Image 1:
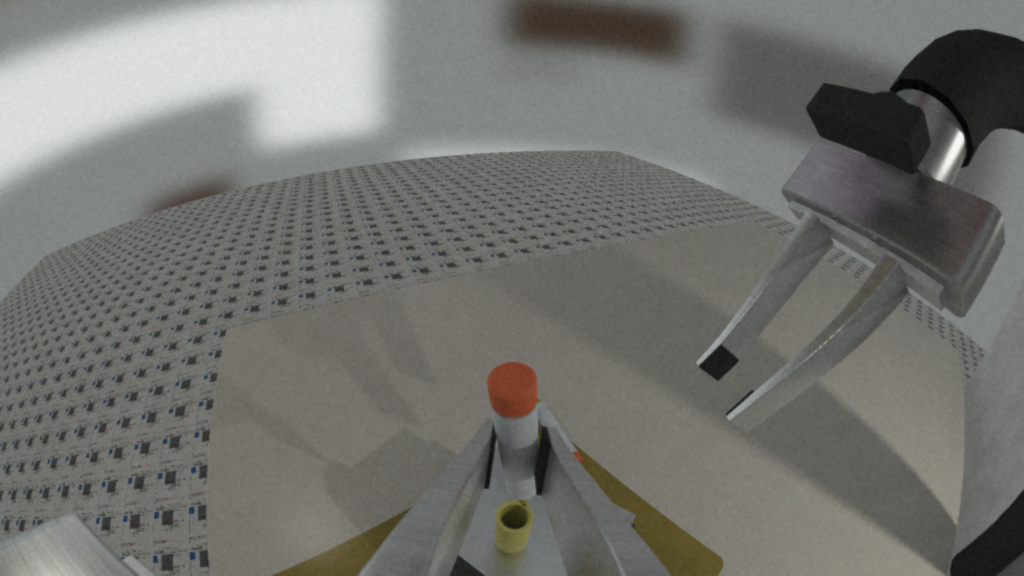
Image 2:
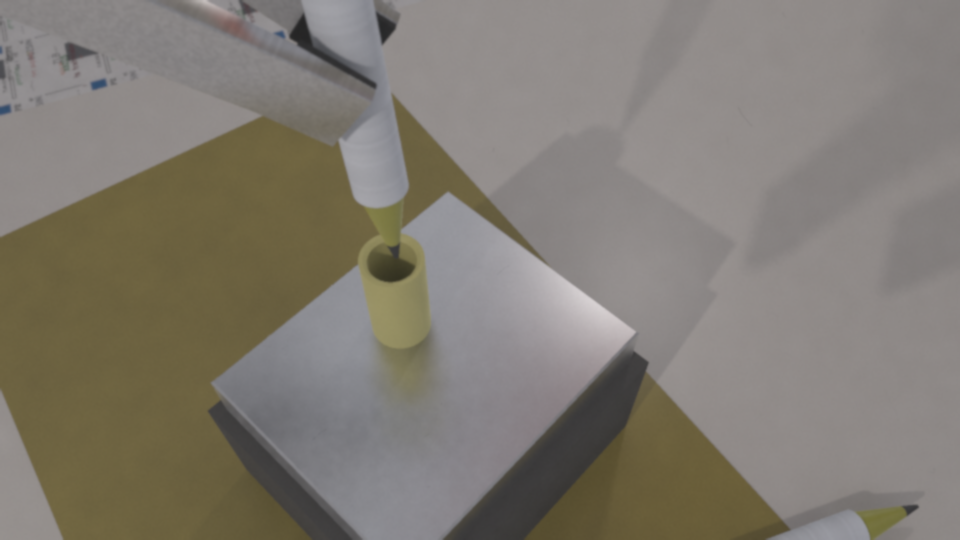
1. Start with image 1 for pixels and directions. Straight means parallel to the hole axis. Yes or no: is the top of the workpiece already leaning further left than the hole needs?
yes

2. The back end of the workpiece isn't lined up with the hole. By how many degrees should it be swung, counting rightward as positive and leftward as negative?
+6°

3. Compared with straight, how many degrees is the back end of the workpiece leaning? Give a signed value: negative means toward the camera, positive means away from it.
-6°

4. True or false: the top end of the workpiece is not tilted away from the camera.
True

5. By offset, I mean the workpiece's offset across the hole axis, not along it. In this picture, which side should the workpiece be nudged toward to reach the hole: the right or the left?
It should be nudged toward the left.

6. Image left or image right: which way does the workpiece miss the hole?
Image right

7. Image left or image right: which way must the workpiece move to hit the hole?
Image left

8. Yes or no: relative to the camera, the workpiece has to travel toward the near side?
Yes
